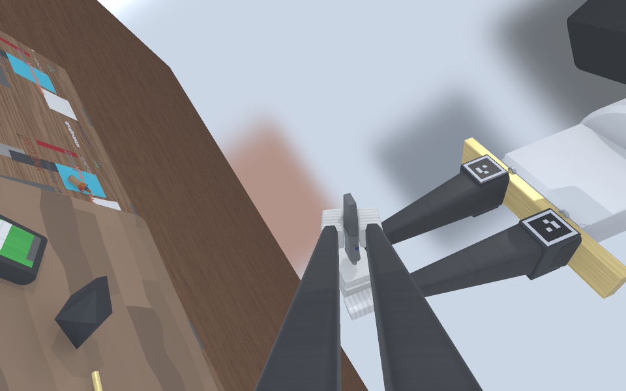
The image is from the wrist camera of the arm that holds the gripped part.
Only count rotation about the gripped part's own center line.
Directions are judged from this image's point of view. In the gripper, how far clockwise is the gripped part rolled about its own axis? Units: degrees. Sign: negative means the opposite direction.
-20
